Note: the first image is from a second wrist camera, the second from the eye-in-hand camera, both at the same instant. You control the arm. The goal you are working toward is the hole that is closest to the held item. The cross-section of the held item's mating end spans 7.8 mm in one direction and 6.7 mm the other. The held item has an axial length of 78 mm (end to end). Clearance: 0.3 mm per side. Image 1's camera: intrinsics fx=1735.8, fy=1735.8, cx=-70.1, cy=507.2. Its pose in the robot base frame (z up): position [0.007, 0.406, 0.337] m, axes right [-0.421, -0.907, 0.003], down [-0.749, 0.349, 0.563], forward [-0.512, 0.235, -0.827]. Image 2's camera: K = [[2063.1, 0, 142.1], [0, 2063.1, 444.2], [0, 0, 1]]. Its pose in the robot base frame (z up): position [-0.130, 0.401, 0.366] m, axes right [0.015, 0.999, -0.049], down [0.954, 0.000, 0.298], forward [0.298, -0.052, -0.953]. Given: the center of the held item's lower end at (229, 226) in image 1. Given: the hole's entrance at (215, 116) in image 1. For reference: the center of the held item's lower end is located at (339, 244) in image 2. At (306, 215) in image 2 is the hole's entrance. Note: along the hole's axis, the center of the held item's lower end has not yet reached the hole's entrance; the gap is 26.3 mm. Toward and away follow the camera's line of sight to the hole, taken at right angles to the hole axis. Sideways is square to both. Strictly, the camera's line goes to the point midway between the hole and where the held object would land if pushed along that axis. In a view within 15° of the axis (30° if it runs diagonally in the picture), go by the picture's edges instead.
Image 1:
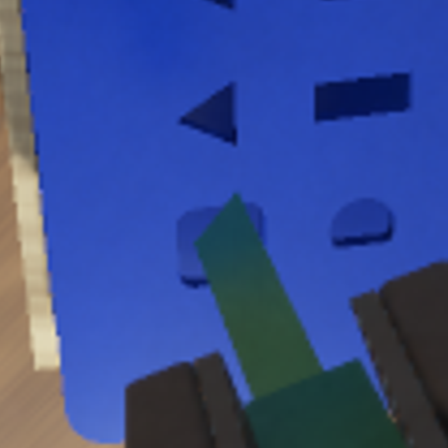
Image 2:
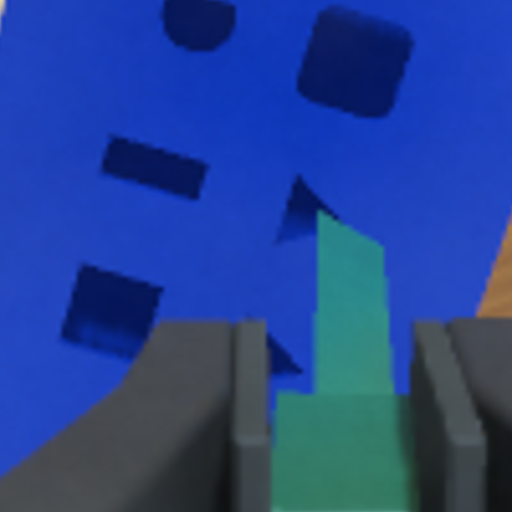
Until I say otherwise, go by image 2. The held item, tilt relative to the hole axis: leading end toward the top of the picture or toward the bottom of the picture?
Up

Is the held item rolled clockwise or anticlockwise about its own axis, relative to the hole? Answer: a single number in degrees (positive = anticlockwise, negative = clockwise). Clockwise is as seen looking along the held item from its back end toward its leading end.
17

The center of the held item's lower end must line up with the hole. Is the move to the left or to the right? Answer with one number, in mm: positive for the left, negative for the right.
2.7

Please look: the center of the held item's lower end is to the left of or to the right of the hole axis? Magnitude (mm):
2.7 mm right

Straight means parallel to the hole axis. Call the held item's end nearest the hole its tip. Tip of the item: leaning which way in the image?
Right

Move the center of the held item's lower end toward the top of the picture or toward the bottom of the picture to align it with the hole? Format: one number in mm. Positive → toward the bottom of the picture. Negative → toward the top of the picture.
2.0

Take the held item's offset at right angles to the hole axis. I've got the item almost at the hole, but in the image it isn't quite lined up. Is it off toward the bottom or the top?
top

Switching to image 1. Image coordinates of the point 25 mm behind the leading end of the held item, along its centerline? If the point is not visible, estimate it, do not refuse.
(265, 306)

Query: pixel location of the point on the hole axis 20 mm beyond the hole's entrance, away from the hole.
(238, 180)

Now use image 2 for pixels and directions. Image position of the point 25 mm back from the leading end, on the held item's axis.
(340, 327)

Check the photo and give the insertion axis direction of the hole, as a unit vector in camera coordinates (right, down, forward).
[0.05, -0.30, 0.95]

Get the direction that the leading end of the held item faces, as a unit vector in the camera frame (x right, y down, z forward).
[0.08, -0.39, 0.91]

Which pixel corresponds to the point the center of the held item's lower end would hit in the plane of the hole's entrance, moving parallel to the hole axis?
(330, 198)

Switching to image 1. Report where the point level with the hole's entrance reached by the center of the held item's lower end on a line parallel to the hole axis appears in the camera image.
(199, 138)

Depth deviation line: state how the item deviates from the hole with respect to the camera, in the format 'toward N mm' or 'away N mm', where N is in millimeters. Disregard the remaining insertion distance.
away 2.1 mm
